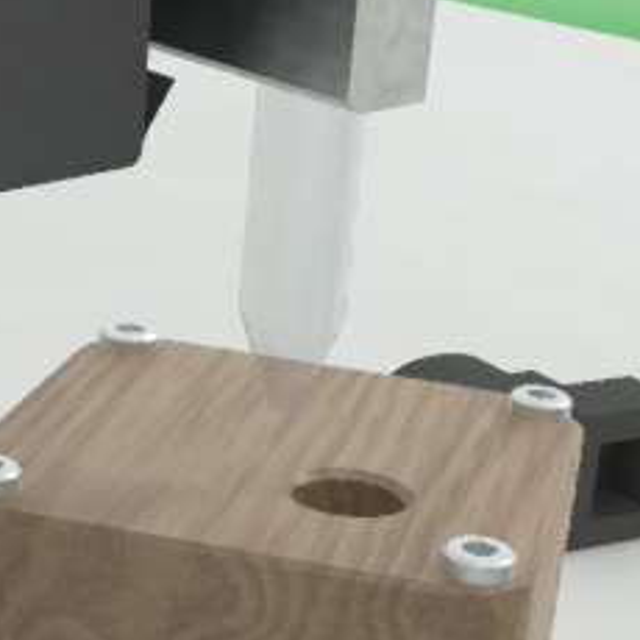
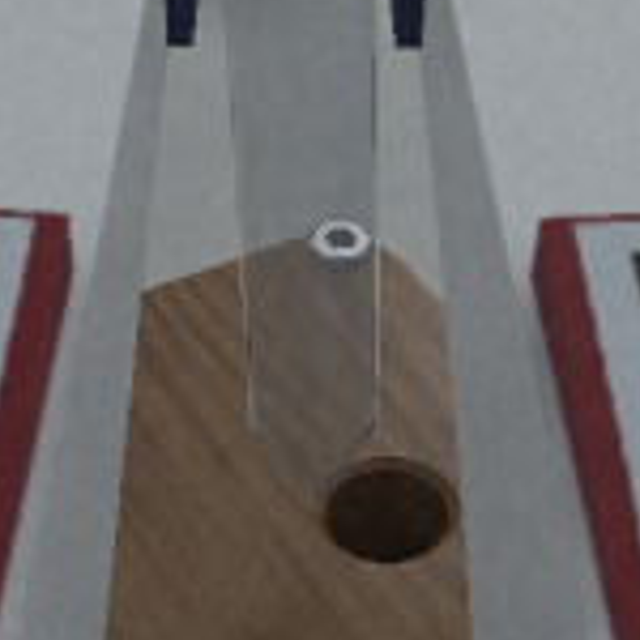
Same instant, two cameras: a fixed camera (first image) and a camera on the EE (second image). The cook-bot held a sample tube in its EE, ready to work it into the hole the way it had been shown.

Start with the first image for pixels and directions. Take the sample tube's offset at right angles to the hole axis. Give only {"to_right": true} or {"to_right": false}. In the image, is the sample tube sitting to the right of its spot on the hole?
{"to_right": false}

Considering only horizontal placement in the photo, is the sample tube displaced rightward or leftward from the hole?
It's displaced leftward.

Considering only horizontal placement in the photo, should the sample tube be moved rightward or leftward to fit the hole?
It should be moved rightward.

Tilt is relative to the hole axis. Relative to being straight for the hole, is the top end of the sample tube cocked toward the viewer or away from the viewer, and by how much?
Away from the viewer, 3°

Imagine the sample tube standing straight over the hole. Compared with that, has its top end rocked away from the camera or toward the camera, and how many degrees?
Away from the camera, 3 degrees.

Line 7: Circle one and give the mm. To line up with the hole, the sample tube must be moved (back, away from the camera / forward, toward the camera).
Forward, toward the camera, 2 mm
